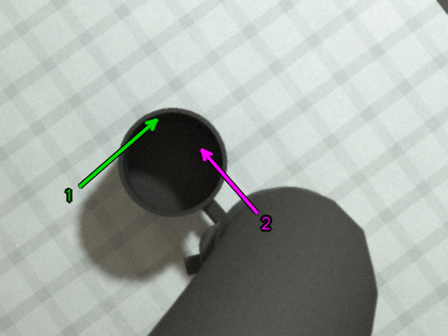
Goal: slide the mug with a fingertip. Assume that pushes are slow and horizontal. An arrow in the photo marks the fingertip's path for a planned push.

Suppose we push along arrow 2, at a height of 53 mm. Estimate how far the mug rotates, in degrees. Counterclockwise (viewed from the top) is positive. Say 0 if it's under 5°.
22
